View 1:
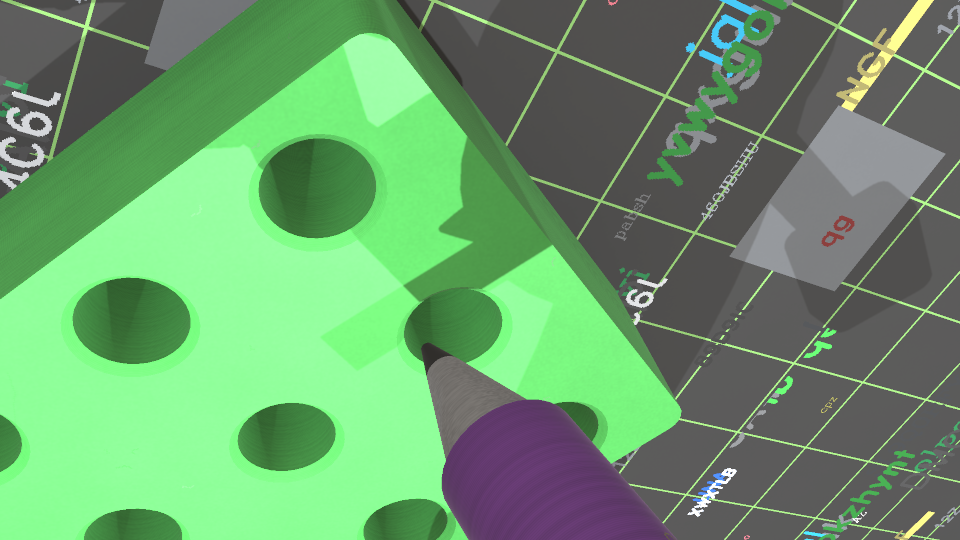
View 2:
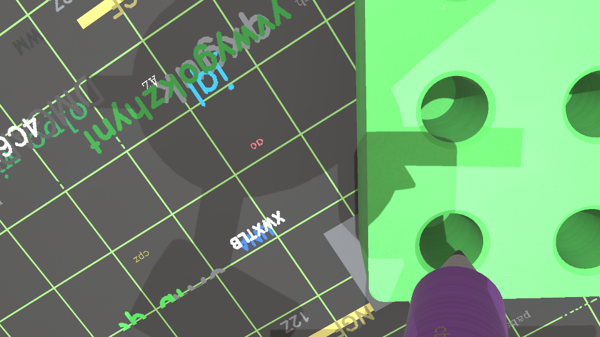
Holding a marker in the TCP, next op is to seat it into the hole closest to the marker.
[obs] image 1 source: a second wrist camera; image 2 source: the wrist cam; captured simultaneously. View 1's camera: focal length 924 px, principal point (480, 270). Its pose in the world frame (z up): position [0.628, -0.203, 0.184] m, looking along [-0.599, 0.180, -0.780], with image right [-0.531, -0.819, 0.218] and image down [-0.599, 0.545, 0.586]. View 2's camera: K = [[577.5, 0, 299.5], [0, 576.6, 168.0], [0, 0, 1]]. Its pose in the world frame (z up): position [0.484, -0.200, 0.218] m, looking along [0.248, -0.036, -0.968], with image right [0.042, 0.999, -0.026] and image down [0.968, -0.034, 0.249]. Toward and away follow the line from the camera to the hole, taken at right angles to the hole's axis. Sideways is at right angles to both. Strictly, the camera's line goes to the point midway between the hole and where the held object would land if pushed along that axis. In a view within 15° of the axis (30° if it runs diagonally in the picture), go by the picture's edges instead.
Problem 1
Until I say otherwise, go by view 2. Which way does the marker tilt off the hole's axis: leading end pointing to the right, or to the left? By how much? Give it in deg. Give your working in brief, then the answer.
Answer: Leading end at (458, 253)
30 mm back along its center line: (456, 310)
If it were straight, that would be at (494, 311)
The difference has a component of 32.0 px to the left
At about 4.96 px/mm, that's 32.0 / 4.96 = 6.5 mm
Its back end leans asin(6.5 / 30) = 13° that way, so its leading end points to the right
Final answer: Right, 13°
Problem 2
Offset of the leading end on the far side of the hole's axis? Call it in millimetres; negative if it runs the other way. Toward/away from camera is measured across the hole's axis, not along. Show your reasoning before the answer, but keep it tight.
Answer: View 2: leading end at (458, 253), hole at (452, 245)
View 1: leading end at (426, 348), hole at (319, 195)
Let g be the gap along the axis, d the offset away from view 2's camera, and s the offset to the right in view 2
s ≈ 0.3 mm
In view 2 it looks 2.5 mm out along the axis: 0.43 g + 0.9 d = 2.5
In view 1 it looks 24.8 mm out along the axis: 0.53 g - 0.41 d + 0.75 s = 24.8
Solving: g = 35.4 mm, d = -14.1 mm
Final answer: -14.1
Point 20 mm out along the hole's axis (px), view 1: (329, 262)
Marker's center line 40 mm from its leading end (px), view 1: (553, 521)
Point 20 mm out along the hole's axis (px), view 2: (468, 272)
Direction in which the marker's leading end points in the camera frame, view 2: [0.27, -0.25, 0.93]
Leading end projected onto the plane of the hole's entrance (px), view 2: (431, 208)
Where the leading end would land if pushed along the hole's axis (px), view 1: (392, 218)
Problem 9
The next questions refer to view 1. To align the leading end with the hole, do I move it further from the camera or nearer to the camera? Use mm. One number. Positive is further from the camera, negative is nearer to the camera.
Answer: -7.9
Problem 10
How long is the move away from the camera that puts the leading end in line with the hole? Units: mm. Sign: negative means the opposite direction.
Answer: -7.9
